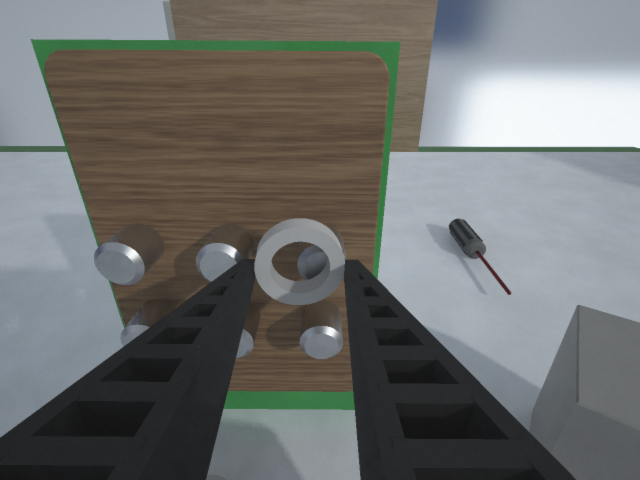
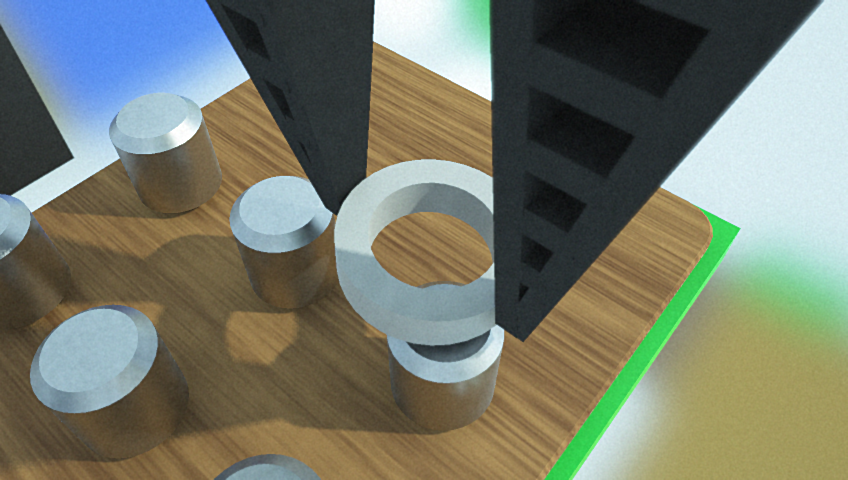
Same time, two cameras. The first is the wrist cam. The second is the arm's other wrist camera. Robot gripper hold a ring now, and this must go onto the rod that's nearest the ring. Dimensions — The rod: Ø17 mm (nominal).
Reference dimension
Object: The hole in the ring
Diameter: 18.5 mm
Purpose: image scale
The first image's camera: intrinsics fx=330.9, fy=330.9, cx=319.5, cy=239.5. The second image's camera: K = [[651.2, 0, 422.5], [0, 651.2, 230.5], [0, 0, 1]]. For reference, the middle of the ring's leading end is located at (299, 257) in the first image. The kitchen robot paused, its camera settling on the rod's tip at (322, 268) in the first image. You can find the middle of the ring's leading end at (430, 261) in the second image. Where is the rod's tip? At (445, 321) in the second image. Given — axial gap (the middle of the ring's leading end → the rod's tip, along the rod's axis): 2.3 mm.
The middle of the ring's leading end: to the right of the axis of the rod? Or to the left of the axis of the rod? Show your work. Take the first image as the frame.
Leading end at (299, 257), rod at (322, 268)
Gap along the axis ≈ 2.3 mm
Pushed straight on, it lands at (300, 254)
Its miss has a component of 22.8 px to the left
Scale that way ≈ 2.99 px/mm
Offset = 22.8 / 2.99 = 7.6 mm
Answer: left
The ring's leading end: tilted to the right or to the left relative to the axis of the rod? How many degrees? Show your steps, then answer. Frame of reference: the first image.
Leading end at (299, 257)
10 mm back along its center line: (300, 273)
If it were straight, that would be at (297, 273)
The difference has a component of 2.9 px to the right
At about 3.36 px/mm, that's 2.9 / 3.36 = 0.9 mm
Its tail end leans asin(0.9 / 10) = 5° that way, so its leading end points to the left
Answer: 5° left
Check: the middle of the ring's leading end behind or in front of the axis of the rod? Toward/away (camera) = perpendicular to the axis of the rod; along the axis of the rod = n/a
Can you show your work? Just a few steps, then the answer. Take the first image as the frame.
The first image: leading end at (299, 257), rod at (322, 268)
The second image: leading end at (430, 261), rod at (445, 321)
Let g be the gap along the axis, d the offset away from the first image's camera, and s the offset to the right in the first image
s ≈ -7.6 mm
In the first image it looks -3.7 mm out along the axis: 0.51 g + 0.86 d + 0.06 s = -3.7
In the second image it looks 8.7 mm out along the axis: 0.53 g - 0.66 d - 0.54 s = 8.7
Solving: g = 2.3 mm, d = -5.1 mm
Answer: in front
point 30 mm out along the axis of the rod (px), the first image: (322, 328)
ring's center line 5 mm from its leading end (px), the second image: (433, 241)
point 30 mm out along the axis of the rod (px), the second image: (453, 171)
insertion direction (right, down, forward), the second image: [0.00, 0.64, 0.77]
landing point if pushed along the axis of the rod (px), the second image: (430, 270)
